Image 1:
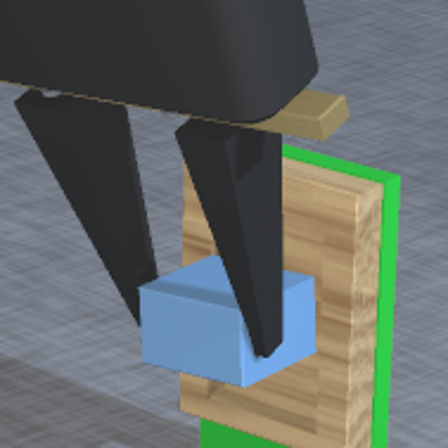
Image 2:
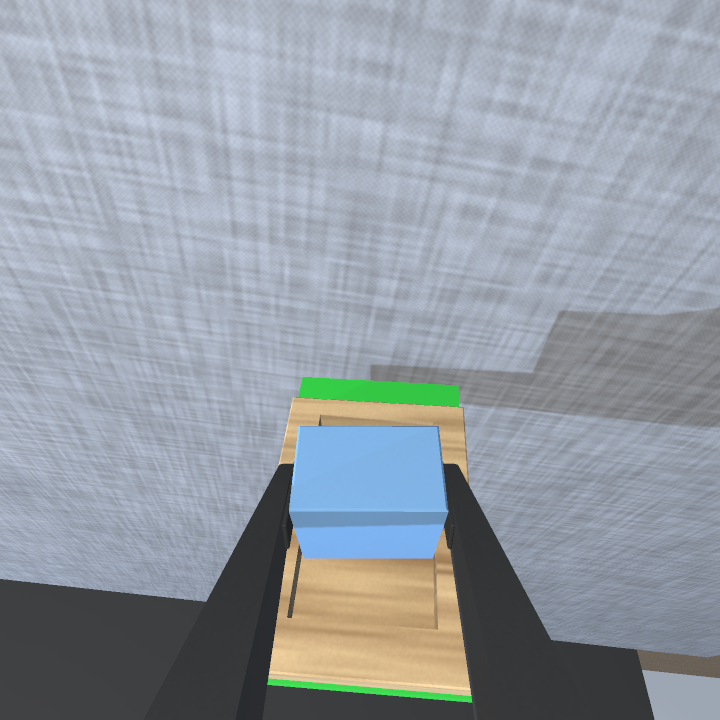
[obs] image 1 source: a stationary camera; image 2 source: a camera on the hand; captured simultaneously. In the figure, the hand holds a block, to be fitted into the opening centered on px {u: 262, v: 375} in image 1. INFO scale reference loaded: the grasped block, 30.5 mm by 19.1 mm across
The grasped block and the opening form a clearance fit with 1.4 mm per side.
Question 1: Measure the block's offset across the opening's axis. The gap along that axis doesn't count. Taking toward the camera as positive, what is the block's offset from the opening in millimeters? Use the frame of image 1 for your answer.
11 mm
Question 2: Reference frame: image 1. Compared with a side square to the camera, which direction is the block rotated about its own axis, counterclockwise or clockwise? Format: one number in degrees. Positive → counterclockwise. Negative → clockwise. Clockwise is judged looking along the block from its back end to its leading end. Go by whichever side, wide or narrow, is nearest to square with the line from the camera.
-30
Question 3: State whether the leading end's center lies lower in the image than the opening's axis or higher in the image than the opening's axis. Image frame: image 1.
higher
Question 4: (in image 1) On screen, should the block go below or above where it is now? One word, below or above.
below
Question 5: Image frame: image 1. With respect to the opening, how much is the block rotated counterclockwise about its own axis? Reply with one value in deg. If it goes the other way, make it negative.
+4
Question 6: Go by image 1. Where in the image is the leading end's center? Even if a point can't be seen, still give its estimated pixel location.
(265, 302)
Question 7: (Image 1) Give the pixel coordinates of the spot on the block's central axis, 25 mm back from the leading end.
(201, 332)
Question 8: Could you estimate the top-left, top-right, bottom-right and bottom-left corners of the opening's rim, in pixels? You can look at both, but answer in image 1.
(209, 317), (319, 352), (316, 434), (207, 399)
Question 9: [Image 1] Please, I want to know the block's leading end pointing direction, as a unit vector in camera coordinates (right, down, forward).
[0.57, -0.31, 0.76]
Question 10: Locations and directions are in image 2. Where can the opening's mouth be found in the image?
(374, 451)
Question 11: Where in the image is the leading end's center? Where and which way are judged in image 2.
(368, 519)
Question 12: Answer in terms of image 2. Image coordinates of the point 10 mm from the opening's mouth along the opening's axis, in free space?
(374, 432)
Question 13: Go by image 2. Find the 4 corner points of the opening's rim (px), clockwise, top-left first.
(320, 414), (433, 421), (435, 492), (308, 483)
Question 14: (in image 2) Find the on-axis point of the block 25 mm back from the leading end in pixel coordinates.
(368, 474)
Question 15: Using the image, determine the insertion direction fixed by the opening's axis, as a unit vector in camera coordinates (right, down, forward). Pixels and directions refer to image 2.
[0.00, 0.64, 0.77]
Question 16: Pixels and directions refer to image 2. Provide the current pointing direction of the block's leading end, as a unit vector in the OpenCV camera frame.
[0.00, 0.64, 0.76]
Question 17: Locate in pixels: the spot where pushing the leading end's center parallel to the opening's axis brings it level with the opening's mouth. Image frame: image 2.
(368, 520)
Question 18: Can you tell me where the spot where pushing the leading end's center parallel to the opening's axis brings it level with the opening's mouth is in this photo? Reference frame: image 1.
(265, 302)
